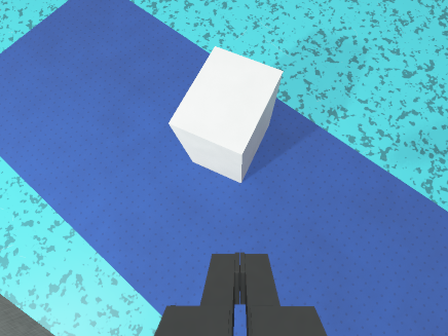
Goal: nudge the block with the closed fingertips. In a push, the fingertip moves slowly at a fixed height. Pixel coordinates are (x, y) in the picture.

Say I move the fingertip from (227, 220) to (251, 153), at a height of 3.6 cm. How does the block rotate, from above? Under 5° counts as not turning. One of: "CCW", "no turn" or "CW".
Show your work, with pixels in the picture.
In the picture, it goes mostly up.
The center of mass is at (229, 124).
The push's line passes right of the center of mass.
Pushing up, right of the center of mass, turns it counterclockwise.
Answer: CCW
